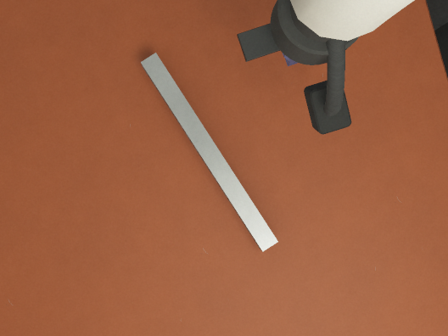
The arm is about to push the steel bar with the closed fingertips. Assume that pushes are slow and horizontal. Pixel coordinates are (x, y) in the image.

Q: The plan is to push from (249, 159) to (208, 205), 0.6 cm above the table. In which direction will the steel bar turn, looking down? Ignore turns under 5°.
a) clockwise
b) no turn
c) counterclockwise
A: a
